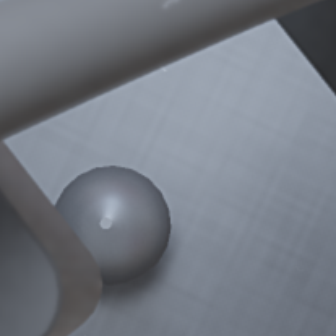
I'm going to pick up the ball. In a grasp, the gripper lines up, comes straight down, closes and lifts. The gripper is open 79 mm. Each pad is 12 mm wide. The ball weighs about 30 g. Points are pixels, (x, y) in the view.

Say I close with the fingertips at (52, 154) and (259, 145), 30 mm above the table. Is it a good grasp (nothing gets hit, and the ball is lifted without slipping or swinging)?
No.
